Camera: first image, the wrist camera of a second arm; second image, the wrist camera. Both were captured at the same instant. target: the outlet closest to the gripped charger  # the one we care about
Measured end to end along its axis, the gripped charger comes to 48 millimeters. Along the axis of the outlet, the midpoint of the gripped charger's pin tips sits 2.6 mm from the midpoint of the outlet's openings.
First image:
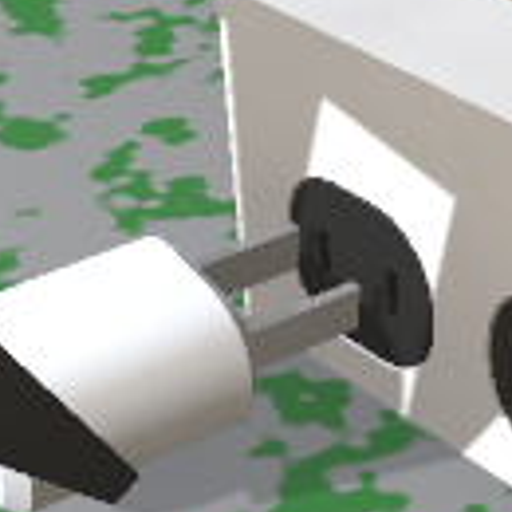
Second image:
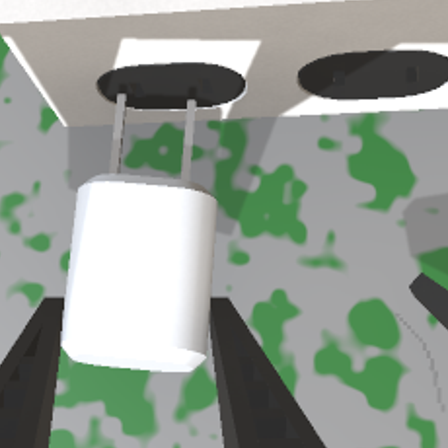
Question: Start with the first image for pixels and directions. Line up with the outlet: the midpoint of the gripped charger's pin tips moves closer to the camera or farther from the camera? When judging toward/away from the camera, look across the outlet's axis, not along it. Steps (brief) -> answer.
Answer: The first image: leading end at (327, 273), outlet at (358, 274)
The second image: leading end at (156, 101), outlet at (171, 88)
Let g be the gap along the axis, d the offset away from the first image's camera, and s the offset downward in the first image
s ≈ -1.7 mm
In the first image it looks 3.3 mm out along the axis: 0.85 g + 0.52 d = 3.3
In the second image it looks -2.7 mm across the axis (right is positive): -0.69 d + 0.73 s = -2.7
Solving: g = 2.6 mm, d = 2.1 mm
=> Closer
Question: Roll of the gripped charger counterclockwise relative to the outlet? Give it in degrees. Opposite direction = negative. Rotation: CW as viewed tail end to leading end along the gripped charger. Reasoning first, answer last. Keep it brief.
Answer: Across its leading end, its midline runs from (294, 240) to (361, 307)
Matched to the outlet, that would run from (294, 250) to (361, 297)
So it's rolled about 11° clockwise
=> -11
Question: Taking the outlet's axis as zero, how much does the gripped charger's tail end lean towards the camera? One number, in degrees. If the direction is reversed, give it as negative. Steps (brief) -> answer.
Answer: If it were straight, the gripped charger would be seen about 59° from end-on
It's seen about 63° from end-on
Its tail end leans 63 - 59 = 4° farther from the camera, so its leading end points closer to the camera
=> -4
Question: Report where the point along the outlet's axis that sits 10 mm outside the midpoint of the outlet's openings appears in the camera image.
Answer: (291, 304)
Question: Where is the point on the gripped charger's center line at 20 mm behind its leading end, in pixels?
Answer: (181, 332)
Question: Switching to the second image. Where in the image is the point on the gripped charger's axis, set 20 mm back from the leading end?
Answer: (146, 206)
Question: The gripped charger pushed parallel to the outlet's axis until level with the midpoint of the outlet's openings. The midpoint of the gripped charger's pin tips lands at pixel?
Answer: (156, 88)
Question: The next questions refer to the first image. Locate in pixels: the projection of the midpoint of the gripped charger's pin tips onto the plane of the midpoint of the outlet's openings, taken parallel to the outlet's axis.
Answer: (343, 265)
